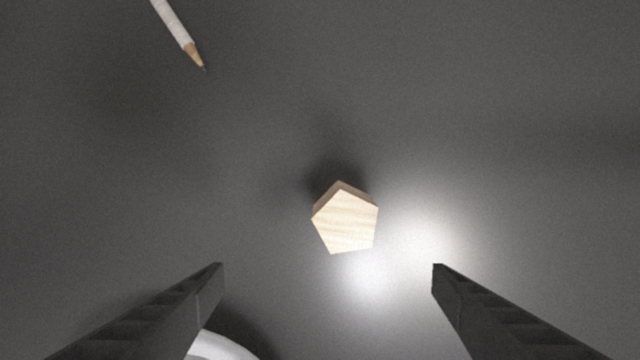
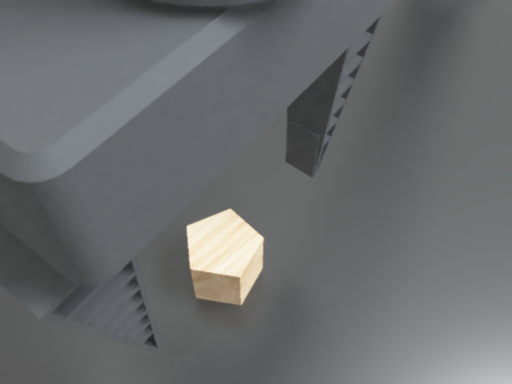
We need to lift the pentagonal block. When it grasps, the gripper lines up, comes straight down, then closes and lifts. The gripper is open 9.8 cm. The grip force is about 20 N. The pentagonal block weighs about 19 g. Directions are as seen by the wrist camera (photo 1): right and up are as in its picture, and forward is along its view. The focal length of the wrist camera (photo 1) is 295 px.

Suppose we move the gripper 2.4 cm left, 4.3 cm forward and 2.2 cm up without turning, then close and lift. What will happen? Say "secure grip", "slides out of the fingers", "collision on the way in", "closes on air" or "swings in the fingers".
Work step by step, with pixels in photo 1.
Open fingertips: (208, 218) and (366, 218)
Their height above the table: 2.1 cm
Way in: a finger hits the pentagonal block at (370, 236).
Answer: collision on the way in

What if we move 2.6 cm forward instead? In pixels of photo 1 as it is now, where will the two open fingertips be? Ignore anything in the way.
(239, 262) and (414, 262)

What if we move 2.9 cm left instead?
(163, 276) and (369, 277)

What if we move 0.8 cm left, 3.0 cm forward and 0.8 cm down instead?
(227, 274) and (398, 275)

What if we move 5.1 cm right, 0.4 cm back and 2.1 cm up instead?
(331, 234) and (546, 234)
